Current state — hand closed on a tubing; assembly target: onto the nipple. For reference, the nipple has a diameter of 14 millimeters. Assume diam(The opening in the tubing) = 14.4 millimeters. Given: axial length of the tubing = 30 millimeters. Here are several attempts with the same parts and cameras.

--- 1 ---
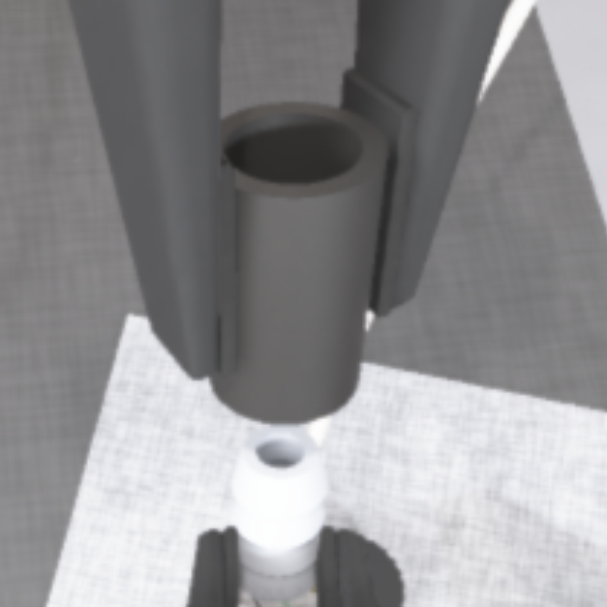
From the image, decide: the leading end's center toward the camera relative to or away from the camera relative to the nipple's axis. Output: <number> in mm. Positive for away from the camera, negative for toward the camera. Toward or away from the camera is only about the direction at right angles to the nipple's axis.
0

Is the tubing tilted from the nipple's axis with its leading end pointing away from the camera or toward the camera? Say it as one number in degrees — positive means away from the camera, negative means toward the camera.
0
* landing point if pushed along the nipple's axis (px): (280, 450)

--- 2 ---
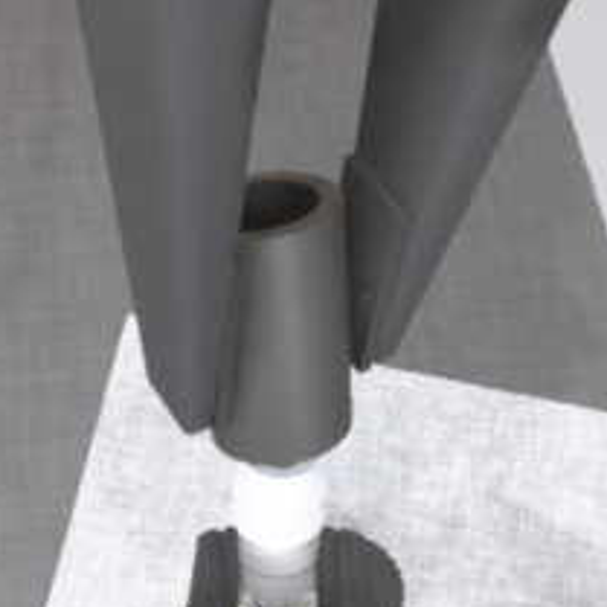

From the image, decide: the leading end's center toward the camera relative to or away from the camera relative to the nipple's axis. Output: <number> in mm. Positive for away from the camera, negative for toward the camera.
0

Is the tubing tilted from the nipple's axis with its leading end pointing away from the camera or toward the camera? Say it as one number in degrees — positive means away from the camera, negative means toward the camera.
-9
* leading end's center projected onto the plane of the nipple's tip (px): (280, 450)

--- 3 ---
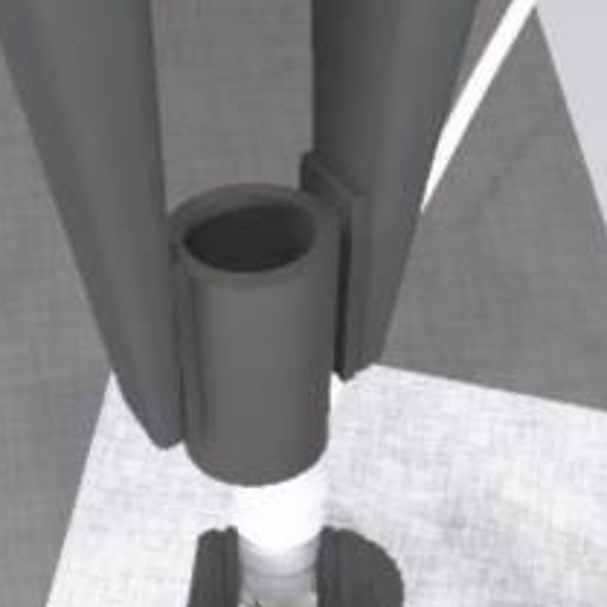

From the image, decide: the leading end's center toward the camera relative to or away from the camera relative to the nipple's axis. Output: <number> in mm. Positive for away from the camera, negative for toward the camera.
-4

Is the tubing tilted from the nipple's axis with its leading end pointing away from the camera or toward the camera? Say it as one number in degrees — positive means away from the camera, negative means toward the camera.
1
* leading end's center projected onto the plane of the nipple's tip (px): (255, 468)

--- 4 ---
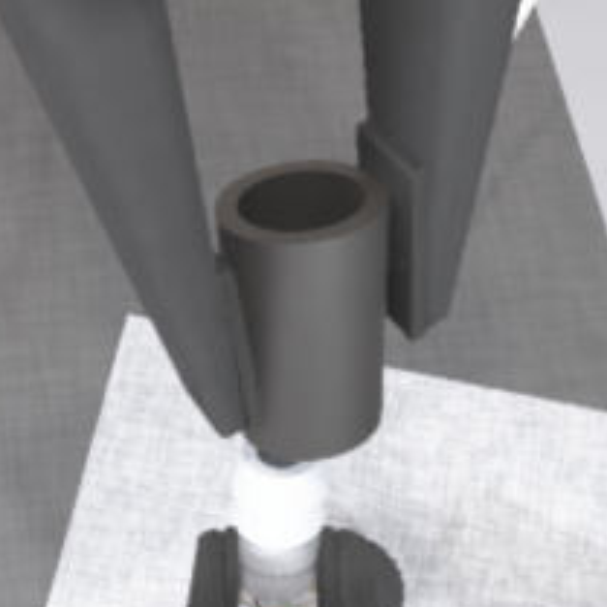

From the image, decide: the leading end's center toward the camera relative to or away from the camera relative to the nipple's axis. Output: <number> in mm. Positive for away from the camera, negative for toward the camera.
1

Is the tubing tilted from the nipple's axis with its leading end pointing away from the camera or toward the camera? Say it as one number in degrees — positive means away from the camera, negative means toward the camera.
-4
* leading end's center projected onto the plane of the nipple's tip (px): (307, 449)

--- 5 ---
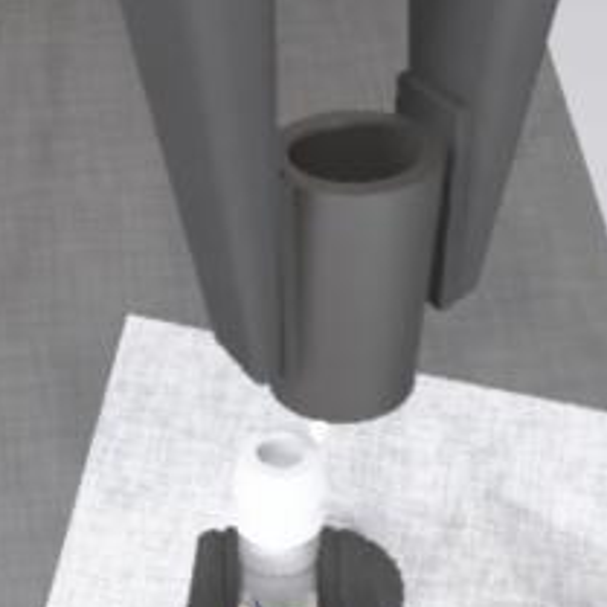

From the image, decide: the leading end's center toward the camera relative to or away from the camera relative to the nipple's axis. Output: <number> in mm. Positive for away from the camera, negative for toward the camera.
3

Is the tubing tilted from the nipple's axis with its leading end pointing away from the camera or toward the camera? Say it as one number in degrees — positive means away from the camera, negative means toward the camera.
-2
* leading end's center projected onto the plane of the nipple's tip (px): (334, 440)

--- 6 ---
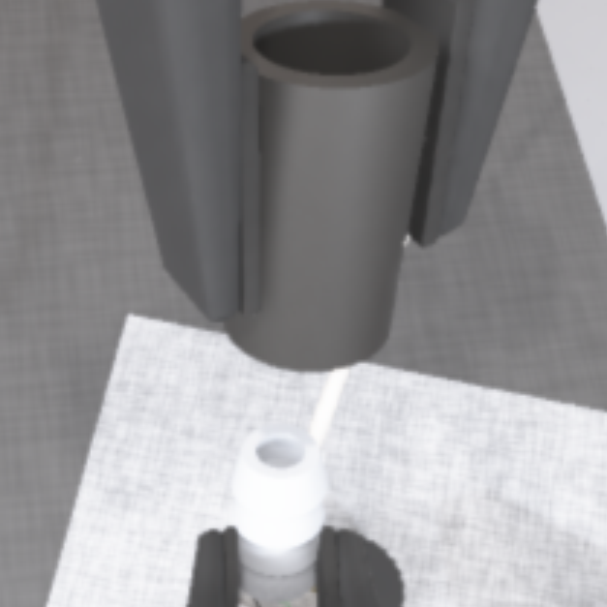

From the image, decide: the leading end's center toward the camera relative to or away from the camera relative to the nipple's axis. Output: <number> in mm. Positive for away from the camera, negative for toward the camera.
-5

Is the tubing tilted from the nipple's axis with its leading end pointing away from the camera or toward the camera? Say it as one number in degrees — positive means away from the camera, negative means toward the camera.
-2
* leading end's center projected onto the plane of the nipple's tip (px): (296, 475)

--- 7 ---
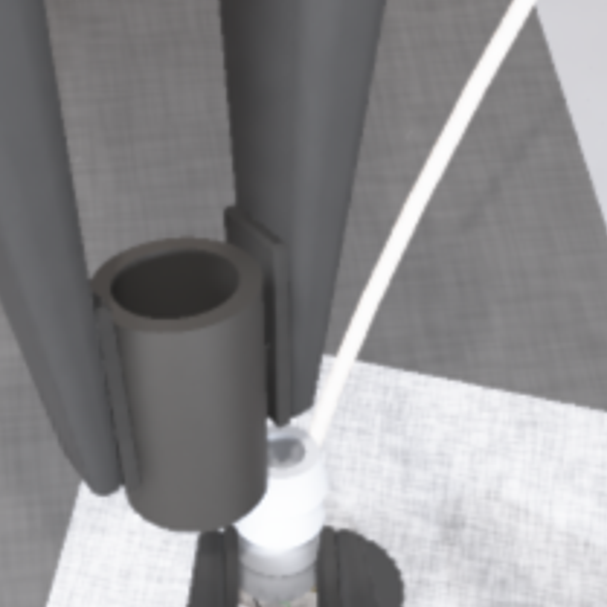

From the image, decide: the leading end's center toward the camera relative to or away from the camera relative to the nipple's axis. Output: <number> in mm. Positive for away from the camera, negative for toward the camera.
-8

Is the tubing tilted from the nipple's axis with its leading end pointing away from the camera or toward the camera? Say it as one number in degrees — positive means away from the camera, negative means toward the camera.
-4
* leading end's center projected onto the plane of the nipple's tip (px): (197, 490)

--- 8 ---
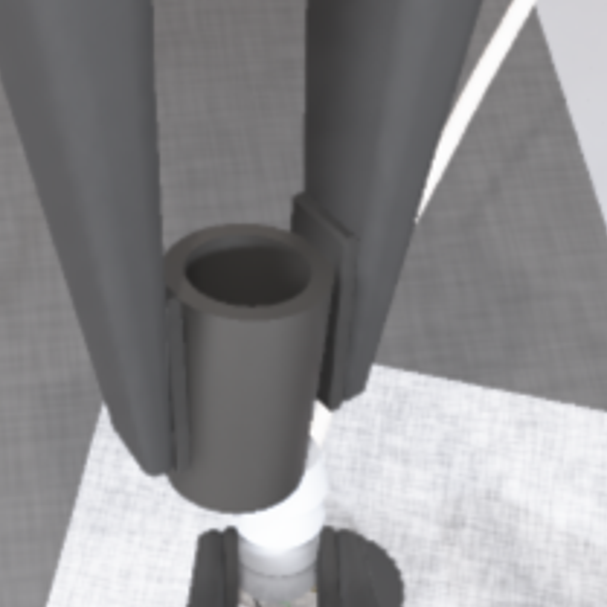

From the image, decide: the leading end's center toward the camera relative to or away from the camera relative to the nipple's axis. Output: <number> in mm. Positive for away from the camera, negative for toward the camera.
-4

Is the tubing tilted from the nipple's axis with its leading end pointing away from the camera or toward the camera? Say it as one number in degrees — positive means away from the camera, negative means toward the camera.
-2
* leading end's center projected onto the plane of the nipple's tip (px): (234, 470)
